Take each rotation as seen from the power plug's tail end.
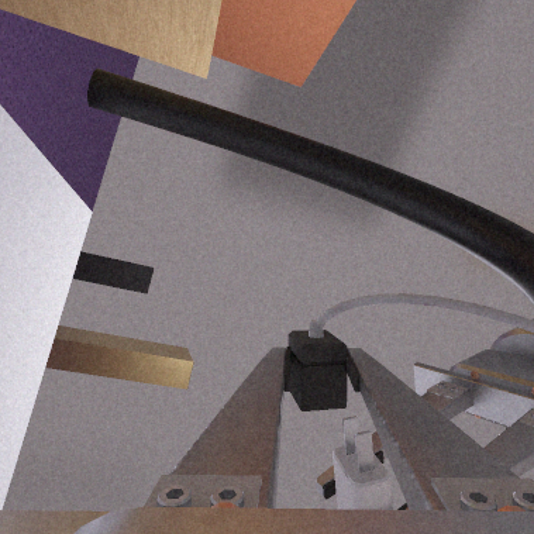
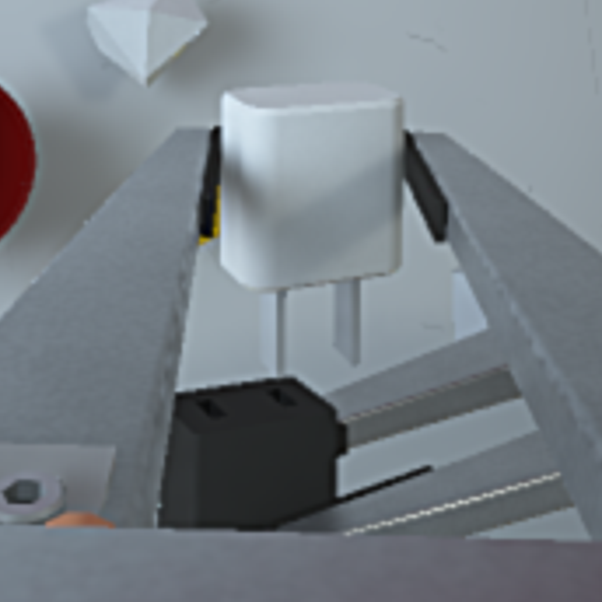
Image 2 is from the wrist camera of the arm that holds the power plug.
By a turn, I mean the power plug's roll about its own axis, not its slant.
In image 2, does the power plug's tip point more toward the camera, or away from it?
Away
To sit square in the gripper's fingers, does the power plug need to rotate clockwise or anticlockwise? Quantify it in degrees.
Clockwise, 22.4°
